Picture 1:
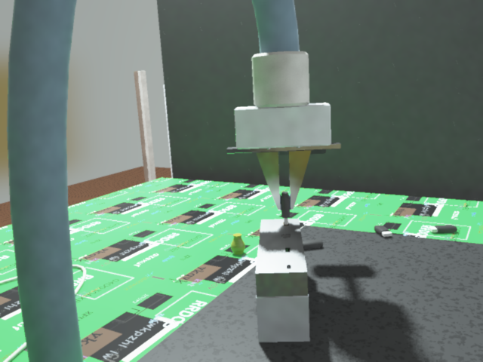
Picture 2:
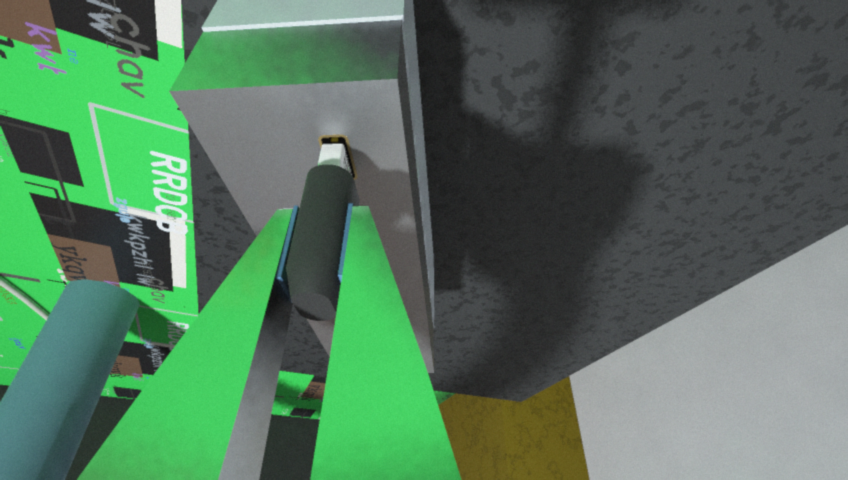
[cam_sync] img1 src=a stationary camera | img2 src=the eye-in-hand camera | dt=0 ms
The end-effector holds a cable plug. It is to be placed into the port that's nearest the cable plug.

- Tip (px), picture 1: [286, 222]
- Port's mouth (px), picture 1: [286, 223]
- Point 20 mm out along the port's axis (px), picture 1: [285, 208]
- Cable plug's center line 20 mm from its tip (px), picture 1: [285, 206]
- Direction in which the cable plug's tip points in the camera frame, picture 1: [0.05, 0.97, 0.22]
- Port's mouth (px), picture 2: [338, 158]
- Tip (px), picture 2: [338, 164]
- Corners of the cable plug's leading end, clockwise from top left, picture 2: [321, 144], [343, 143], [353, 182], [334, 183]
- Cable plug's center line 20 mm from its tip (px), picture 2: [327, 230]
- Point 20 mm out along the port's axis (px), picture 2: [327, 223]
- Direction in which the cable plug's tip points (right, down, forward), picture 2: [0.00, -0.80, 0.60]
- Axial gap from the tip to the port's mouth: 1 mm
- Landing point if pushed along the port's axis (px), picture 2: [339, 159]
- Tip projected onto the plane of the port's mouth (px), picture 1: [286, 223]
